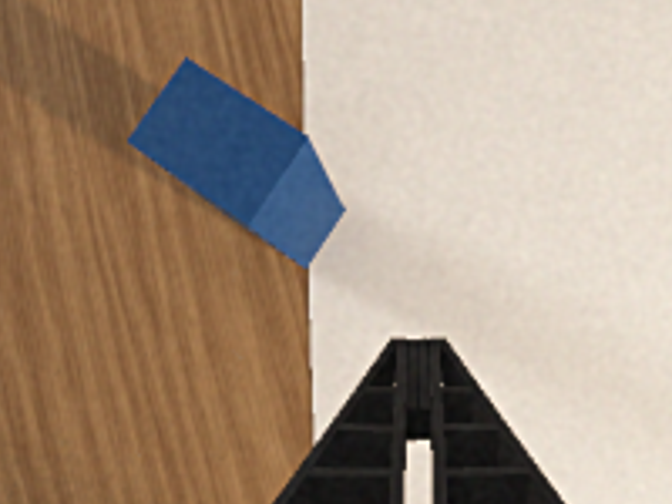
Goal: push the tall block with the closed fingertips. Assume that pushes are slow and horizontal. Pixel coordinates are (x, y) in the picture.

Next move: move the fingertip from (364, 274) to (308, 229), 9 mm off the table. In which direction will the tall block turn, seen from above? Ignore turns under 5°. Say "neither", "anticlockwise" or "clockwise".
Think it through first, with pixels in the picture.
In the picture, it goes mostly left.
The center of mass is at (256, 182). Projected to the push's height, it's at (279, 208).
The push's line passes through the center of mass.
Pushing left, through the center of mass, slides it with almost no turn.
Answer: neither
